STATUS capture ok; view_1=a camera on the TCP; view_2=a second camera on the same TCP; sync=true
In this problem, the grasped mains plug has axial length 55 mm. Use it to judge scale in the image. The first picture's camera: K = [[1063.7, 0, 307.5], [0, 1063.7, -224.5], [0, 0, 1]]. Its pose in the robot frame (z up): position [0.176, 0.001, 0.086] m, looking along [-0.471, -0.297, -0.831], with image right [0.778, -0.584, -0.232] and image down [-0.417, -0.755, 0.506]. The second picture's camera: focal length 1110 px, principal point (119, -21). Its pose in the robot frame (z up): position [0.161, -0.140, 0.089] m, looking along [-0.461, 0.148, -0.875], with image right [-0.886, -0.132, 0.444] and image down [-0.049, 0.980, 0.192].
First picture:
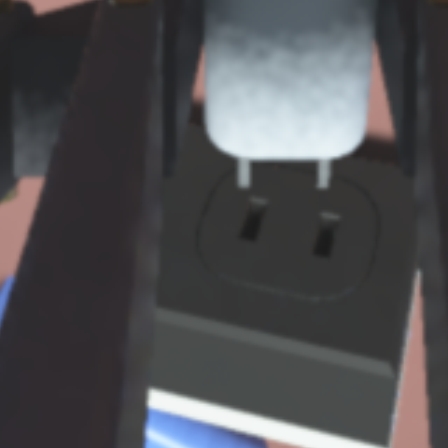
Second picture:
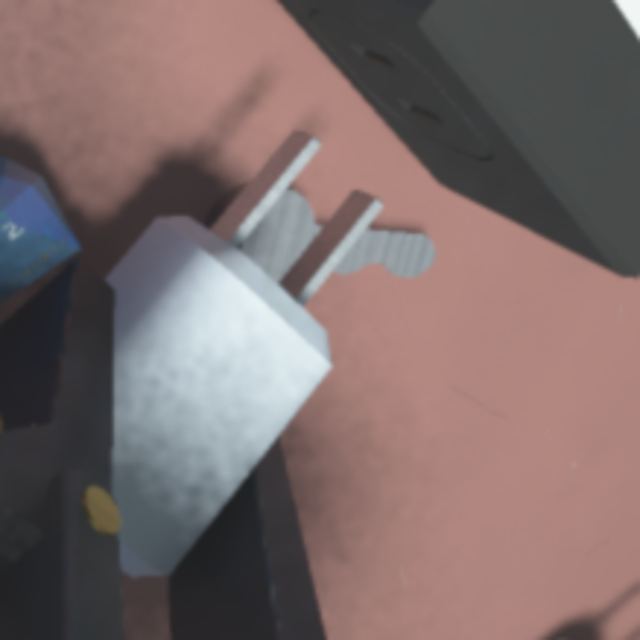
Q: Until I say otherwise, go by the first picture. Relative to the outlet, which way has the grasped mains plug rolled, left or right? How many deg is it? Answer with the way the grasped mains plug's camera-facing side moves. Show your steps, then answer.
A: Across its tip, its midline runs from (240, 171) to (327, 172)
Matched to the outlet, that would run from (241, 162) to (326, 181)
So it's rolled about 14° right
=> Right, 14°
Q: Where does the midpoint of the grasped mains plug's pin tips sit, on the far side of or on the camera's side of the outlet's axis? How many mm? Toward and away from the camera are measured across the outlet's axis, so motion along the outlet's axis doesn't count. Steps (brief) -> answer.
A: The first picture: tip at (283, 171), outlet at (288, 227)
The second picture: tip at (339, 165), outlet at (398, 85)
Let g be the gap along the axis, d the offset away from the first picture's camera, and s the offset to the right in the first picture
s ≈ -0.9 mm
In the first picture it looks 8.4 mm out along the axis: 0.58 g + 0.81 d = 8.4
In the second picture it looks 13.4 mm out along the axis: 0.97 g + 0.22 d - 0.11 s = 13.4
Solving: g = 13.6 mm, d = 0.7 mm
=> Far side, 0.7 mm
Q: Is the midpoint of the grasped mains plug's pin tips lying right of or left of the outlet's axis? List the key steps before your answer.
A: Tip at (283, 171), outlet at (288, 227)
Gap along the axis ≈ 13.6 mm
Pushed straight in, it lands at (283, 224)
Its miss has a component of 5.2 px left
Scale that way ≈ 5.88 px/mm
Offset = 5.2 / 5.88 = 0.9 mm
=> Left
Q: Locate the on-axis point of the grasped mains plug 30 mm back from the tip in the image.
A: (288, 41)
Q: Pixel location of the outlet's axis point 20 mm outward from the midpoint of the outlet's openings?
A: (289, 148)
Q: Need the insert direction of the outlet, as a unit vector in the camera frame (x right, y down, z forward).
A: [-0.01, 0.85, 0.52]
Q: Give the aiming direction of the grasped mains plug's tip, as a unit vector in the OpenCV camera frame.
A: [-0.03, 0.84, 0.54]
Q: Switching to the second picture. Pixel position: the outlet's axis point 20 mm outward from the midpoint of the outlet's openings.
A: (307, 199)
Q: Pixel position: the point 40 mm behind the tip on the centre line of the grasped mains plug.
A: (147, 402)
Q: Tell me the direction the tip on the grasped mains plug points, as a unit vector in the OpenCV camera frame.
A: [0.66, -0.73, 0.18]
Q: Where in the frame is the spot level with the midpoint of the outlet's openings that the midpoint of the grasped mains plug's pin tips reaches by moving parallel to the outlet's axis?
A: (400, 89)
